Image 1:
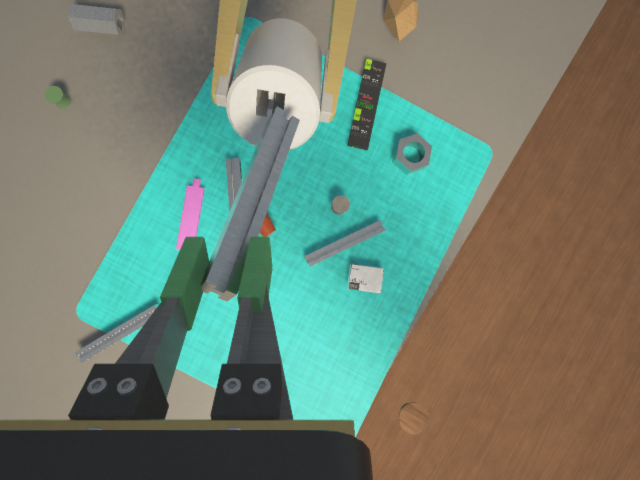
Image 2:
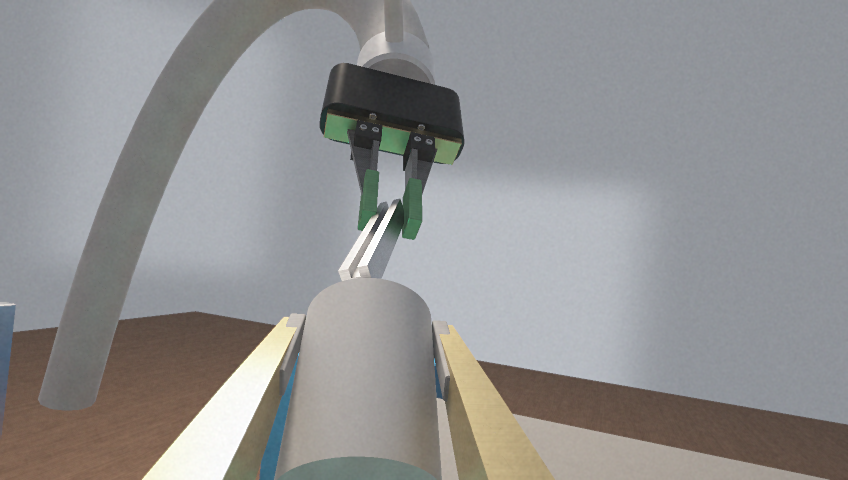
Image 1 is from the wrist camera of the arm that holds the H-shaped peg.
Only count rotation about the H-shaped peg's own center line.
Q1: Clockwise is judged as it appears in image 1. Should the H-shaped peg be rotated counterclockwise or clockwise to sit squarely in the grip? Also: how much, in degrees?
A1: counterclockwise, 29°
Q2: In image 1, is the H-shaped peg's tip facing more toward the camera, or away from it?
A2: away
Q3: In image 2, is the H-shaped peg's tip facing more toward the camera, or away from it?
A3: toward
